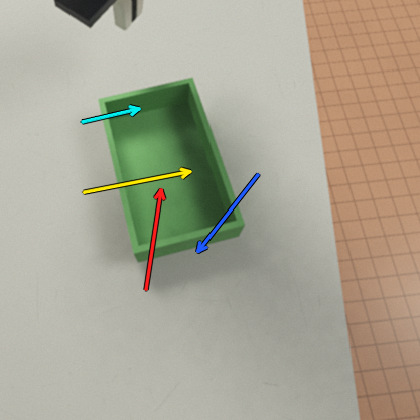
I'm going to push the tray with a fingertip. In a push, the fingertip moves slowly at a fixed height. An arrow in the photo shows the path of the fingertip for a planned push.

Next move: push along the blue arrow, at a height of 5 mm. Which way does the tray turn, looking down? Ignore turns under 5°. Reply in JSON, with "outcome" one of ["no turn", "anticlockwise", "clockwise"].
{"outcome": "clockwise"}
